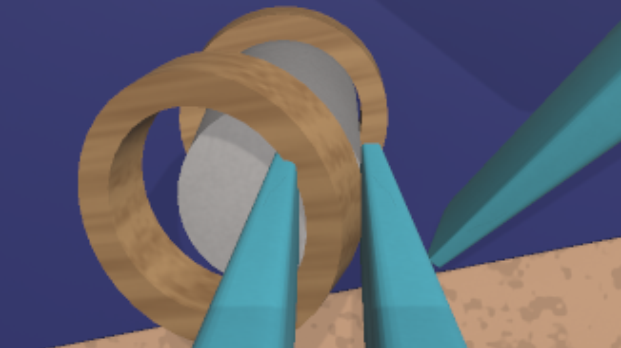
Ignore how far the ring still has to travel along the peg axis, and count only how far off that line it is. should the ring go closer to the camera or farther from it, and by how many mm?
farther from the camera, 3.0 mm

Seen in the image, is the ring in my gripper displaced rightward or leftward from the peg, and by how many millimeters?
Leftward, 4.9 mm

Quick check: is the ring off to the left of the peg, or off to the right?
It's off to the left.

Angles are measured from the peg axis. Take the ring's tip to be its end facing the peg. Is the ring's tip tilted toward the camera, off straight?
Yes.

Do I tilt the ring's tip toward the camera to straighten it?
No.

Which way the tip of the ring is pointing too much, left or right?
It points too much to the right.
